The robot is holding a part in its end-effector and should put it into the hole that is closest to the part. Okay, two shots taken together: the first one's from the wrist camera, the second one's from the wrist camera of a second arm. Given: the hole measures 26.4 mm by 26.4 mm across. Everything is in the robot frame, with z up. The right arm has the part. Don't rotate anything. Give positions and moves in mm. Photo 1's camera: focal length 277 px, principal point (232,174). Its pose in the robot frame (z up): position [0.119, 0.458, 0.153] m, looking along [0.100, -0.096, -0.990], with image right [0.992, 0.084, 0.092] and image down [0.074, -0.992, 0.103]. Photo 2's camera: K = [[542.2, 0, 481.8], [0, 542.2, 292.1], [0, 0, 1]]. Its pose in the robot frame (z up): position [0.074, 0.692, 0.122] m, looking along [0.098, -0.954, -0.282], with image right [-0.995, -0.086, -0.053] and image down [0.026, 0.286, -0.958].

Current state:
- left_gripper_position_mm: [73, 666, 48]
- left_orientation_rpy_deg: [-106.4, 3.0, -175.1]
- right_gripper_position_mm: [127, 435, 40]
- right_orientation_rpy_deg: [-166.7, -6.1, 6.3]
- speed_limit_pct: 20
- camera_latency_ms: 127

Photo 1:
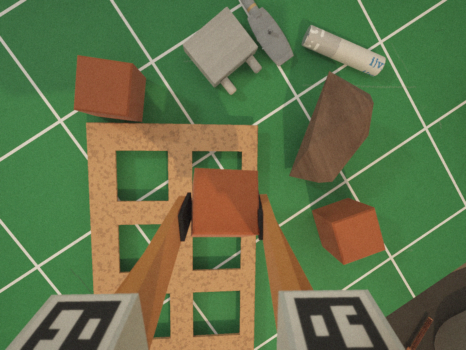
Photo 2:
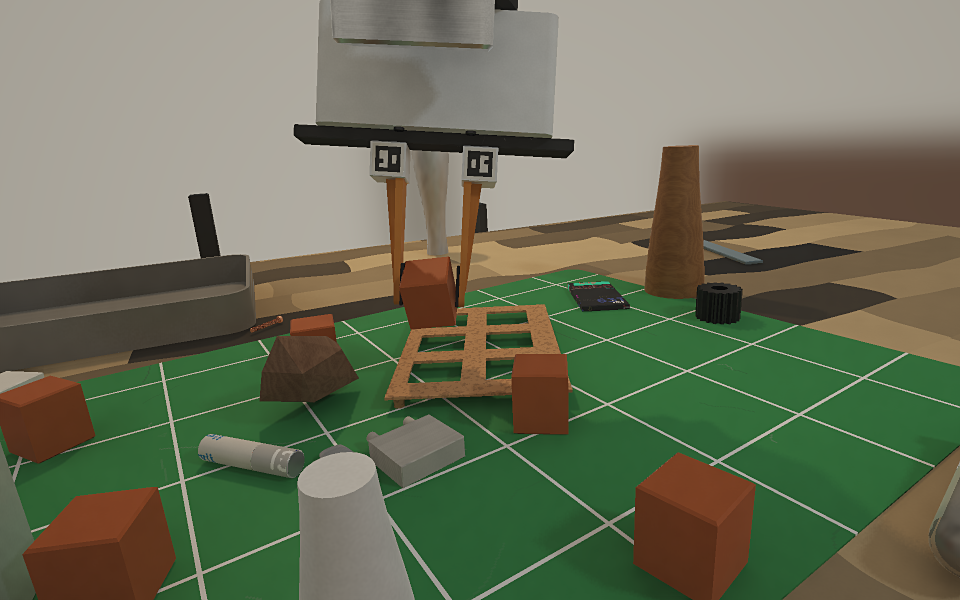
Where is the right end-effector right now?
[127, 435, 40]
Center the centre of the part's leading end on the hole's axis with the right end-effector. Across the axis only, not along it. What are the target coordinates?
[127, 447, 40]
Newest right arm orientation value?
[-166.7, -6.1, 6.3]
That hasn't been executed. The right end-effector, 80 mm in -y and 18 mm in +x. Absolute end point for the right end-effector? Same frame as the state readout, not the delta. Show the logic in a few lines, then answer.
Now at [127, 435, 40]
Move by [18, -80, 0]
x: 127 + 18 = 145
y: 435 - 80 = 355
z: 40 + 0 = 40
So: [145, 355, 40]
